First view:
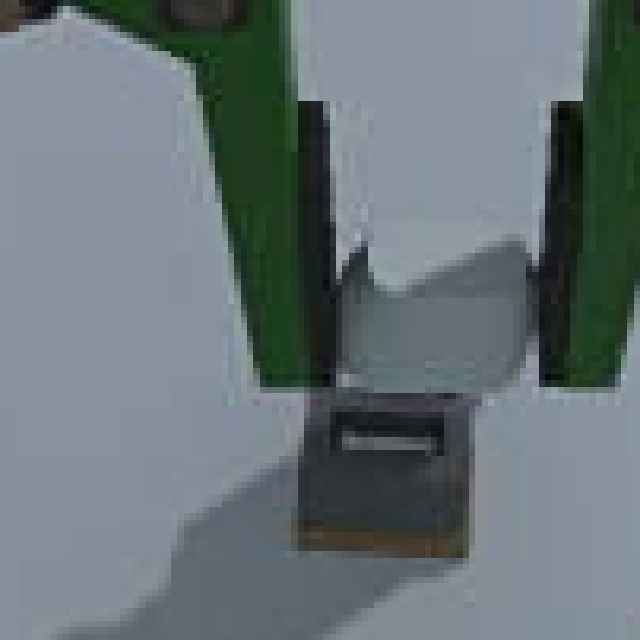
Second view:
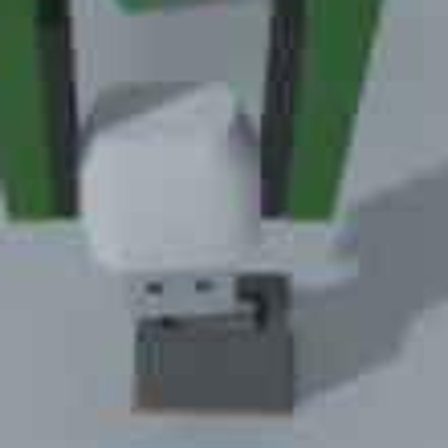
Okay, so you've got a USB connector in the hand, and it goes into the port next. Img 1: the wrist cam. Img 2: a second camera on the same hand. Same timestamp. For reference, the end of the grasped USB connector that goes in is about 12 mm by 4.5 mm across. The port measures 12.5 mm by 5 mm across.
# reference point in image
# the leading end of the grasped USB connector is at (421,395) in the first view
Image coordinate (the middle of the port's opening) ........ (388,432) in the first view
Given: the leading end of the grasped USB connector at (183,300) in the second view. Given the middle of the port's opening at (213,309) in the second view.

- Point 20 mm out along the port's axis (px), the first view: (392,344)
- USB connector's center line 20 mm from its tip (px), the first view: (436,315)
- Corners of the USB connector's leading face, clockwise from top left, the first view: (364,373), (478,377), (479,417), (363,413)
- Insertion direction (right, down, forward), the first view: [-0.04, 0.42, 0.91]
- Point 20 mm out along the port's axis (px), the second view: (211,211)
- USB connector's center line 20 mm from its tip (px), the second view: (170,189)
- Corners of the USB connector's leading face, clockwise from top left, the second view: (130,286), (236,282), (236,315), (129,319)
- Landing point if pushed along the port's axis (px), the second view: (184,324)
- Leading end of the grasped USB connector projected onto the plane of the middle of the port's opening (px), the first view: (420,416)
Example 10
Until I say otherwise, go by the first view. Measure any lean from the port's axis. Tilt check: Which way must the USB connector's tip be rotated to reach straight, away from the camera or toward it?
The tip must be rotated 3.9° toward the camera.
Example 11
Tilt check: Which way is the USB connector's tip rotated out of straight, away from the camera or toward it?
The tip is rotated 3.9° away from the camera.
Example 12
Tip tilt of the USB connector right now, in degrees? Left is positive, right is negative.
+2.4°
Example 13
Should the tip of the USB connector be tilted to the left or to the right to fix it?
The tip should be tilted to the right.
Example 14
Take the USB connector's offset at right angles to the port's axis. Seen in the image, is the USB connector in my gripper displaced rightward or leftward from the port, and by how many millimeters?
Rightward, 3.3 mm
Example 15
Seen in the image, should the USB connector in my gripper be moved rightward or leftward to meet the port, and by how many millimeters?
Leftward, 3.3 mm
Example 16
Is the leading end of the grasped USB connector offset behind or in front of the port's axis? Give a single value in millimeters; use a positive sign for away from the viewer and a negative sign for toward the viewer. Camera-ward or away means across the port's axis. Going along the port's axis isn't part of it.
2.1
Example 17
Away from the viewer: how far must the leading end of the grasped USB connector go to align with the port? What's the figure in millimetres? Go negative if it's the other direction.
-2.1
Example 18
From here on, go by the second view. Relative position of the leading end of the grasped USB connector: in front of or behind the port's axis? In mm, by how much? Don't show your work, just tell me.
1.8 mm in front
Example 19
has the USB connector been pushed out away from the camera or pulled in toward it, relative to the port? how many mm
pulled in toward the camera, 1.8 mm
